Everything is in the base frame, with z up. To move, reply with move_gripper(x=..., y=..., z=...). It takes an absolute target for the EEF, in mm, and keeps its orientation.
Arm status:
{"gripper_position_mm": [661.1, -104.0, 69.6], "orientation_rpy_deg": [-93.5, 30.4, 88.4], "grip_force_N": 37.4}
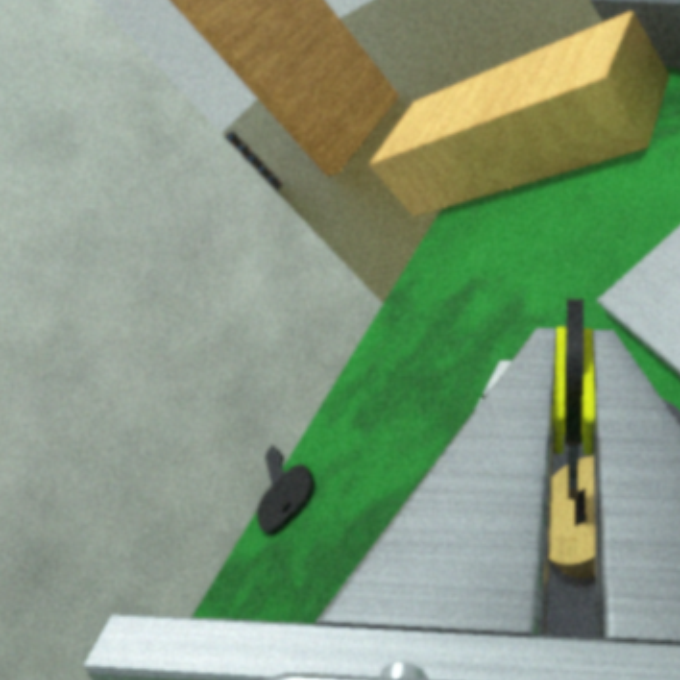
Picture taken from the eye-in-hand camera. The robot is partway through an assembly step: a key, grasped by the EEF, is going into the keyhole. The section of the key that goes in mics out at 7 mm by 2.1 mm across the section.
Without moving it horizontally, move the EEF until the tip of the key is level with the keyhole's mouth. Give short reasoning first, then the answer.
Now at [661.1, -104.0, 69.6]
Move by [0.0, 0.0, -4.2]
x: 661.1 + 0.0 = 661.1
y: -104.0 + 0.0 = -104.0
z: 69.6 - 4.2 = 65.4
Answer: move_gripper(x=661.1, y=-104.0, z=65.4)
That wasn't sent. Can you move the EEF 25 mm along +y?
move_gripper(x=661.1, y=-79.0, z=69.6)
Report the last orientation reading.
[-93.5, 30.4, 88.4]
